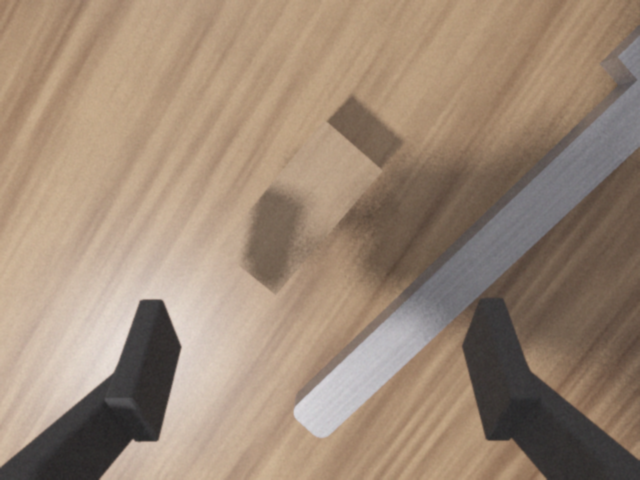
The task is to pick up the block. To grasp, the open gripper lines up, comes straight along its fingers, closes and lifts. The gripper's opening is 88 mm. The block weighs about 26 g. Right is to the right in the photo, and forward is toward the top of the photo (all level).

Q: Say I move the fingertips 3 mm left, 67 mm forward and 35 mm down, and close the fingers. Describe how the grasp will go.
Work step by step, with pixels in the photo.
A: Open fingertips: [188, 107] and [440, 105]
Their height above the table: 35 mm
Way in: clear.
Between the pads: nothing. They close 7 mm short of it.
Answer: The fingers miss it, and close on air.
